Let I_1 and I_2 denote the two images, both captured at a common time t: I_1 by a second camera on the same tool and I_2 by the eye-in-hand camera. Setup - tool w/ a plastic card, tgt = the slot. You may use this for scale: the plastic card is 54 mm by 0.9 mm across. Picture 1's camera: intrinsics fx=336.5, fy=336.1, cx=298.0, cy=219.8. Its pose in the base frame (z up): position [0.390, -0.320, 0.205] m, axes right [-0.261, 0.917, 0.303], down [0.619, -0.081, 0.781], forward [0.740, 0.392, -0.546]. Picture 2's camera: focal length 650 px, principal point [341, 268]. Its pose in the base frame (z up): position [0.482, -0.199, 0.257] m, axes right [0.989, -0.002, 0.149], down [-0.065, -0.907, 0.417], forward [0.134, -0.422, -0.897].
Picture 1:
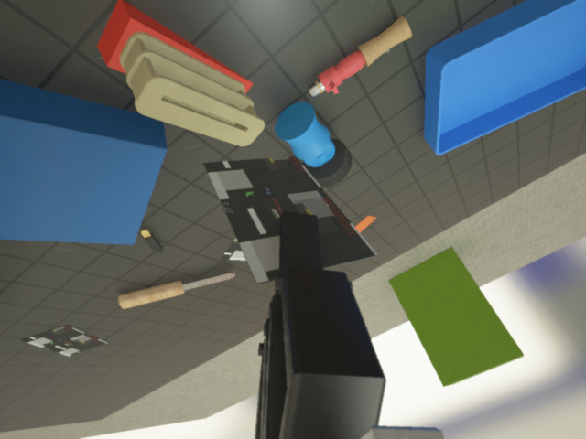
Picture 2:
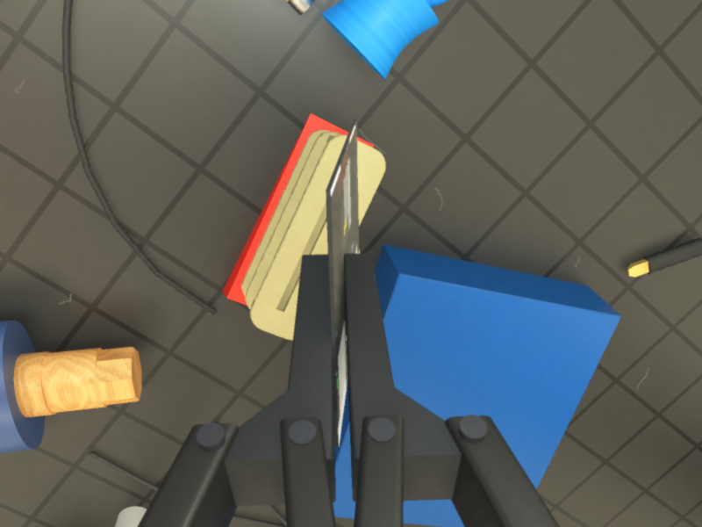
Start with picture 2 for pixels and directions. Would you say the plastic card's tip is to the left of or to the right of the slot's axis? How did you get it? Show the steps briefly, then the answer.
Tip at [357, 206], slot at [312, 240]
Gap along the axis ≈ 27.0 mm
Pushed straight in, it lands at [337, 193]
Its miss has a component of 24.9 px to the right
Scale that way ≈ 2.76 px/mm
Offset = 24.9 / 2.76 = 9.0 mm
=> Right
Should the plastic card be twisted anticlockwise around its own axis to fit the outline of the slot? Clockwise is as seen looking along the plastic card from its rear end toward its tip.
No
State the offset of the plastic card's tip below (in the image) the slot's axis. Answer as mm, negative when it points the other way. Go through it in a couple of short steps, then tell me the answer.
Tip at [357, 206], slot at [312, 240]
Gap along the axis ≈ 27.0 mm
Pushed straight in, it lands at [337, 193]
Its miss has a component of 45.9 px toward the top of the picture
Scale that way ≈ 2.79 px/mm
Offset = 45.9 / 2.79 = 16.5 mm
=> -16.5
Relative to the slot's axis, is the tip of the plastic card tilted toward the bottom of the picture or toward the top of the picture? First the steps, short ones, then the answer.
Tip at [357, 206]
50 mm back along its center line: [345, 262]
If it were straight, that would be at [410, 240]
The difference has a component of 21.1 px toward the bottom of the picture
At about 4.03 px/mm, that's 21.1 / 4.03 = 5.2 mm
Its rear end leans asin(5.2 / 50) = 6° that way, so its tip points toward the top of the picture
=> Up
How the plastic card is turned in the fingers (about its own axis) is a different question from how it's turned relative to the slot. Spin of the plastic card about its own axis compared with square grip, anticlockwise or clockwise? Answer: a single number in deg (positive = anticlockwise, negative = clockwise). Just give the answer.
0
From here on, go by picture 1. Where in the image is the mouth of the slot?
[210, 115]
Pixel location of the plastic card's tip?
[252, 159]
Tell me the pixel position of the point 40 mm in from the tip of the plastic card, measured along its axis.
[278, 200]
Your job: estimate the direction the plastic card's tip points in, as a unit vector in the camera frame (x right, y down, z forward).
[-0.41, -0.62, 0.67]
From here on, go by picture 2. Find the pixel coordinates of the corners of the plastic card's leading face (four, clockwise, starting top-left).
[354, 123], [357, 123], [359, 281], [356, 281]
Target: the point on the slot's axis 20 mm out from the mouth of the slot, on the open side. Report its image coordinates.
[324, 253]
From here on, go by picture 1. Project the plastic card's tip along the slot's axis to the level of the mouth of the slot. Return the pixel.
[235, 126]
